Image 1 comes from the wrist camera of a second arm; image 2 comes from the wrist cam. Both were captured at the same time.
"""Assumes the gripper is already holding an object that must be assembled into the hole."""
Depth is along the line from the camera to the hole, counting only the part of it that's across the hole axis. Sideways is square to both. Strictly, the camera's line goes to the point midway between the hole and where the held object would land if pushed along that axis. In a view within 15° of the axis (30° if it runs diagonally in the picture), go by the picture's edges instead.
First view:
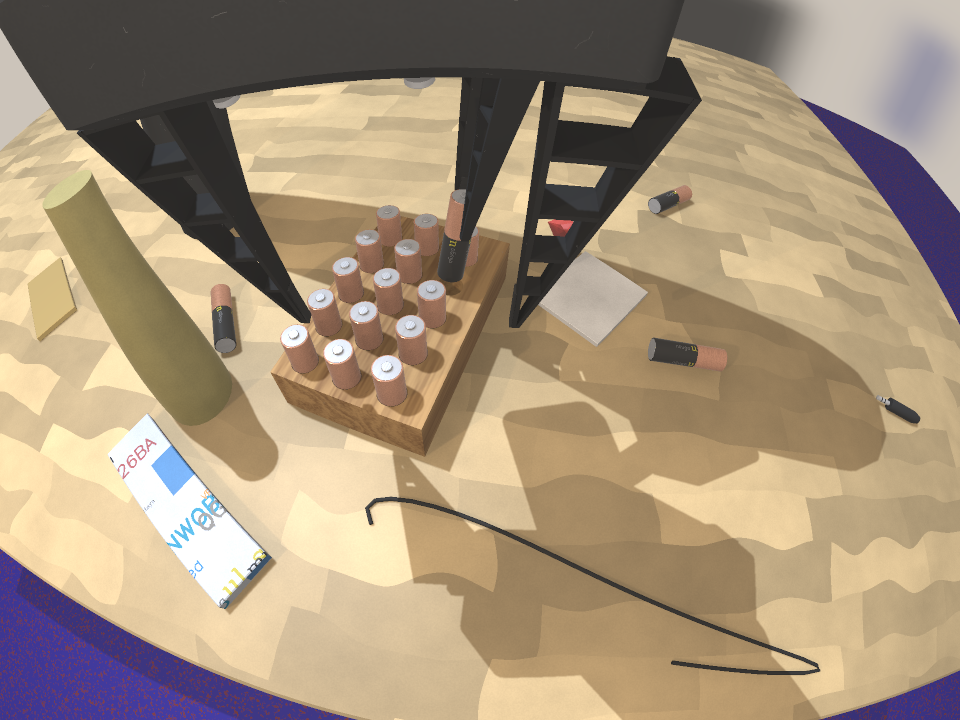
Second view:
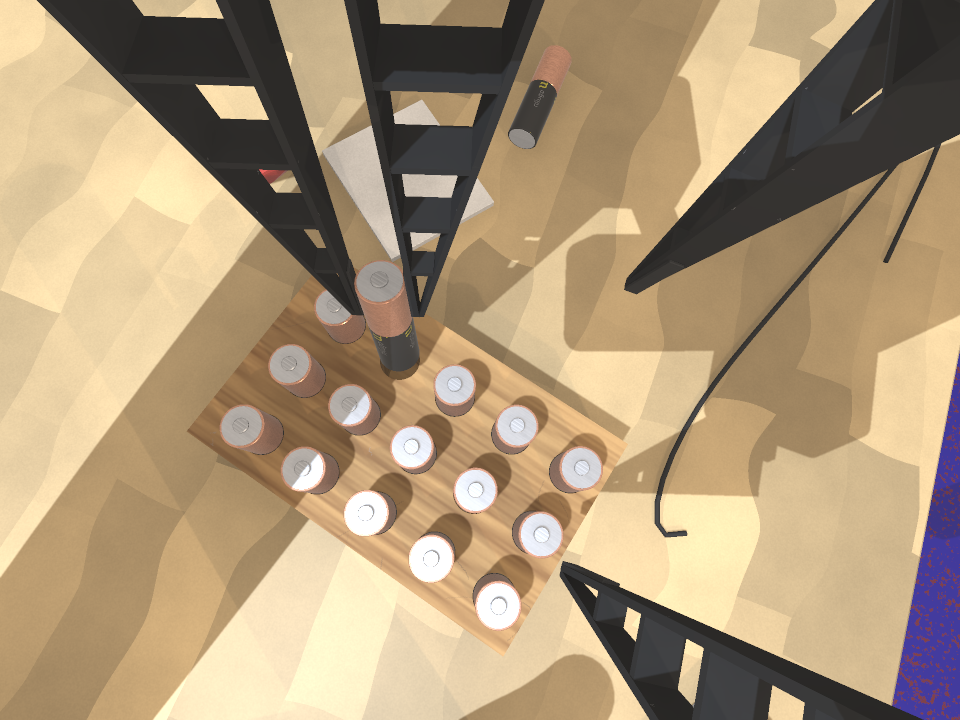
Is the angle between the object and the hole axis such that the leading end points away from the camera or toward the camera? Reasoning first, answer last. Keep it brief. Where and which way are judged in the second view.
Leading end at (399, 353)
50 mm back along its center line: (379, 281)
If it were straight, that would be at (381, 304)
The difference has a component of 23.8 px away from the camera
At about 3.4 px/mm, that's 23.8 / 3.4 = 7.0 mm
Its upper end leans asin(7.0 / 50) = 8° that way, so its leading end points toward the camera
Answer: toward
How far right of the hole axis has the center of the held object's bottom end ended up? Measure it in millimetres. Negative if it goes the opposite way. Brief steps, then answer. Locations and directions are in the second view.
Leading end at (399, 353), hole at (399, 360)
Gap along the axis ≈ 10.3 mm
Pushed straight in, it lands at (402, 360)
Its miss has a component of 2.2 px right
Scale that way ≈ 2.7 px/mm
Offset = 2.2 / 2.7 = 0.8 mm
Answer: 0.8
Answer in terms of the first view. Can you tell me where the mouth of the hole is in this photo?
(449, 285)
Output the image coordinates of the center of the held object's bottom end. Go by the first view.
(450, 273)
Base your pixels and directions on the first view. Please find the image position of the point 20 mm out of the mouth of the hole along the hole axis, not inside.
(450, 259)
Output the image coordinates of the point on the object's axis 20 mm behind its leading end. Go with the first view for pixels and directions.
(455, 245)
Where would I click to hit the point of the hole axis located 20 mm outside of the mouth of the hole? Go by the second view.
(394, 345)
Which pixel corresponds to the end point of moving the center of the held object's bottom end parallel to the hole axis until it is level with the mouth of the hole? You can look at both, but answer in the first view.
(450, 286)
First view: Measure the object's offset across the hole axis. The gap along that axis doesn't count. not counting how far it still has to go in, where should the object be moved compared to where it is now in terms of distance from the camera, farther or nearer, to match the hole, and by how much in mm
farther, 0.9 mm
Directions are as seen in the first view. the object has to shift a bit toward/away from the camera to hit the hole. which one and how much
away, 0.9 mm
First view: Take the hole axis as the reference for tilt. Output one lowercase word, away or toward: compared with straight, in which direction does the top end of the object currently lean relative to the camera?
away
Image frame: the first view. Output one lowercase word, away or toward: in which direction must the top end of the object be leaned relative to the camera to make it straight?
toward
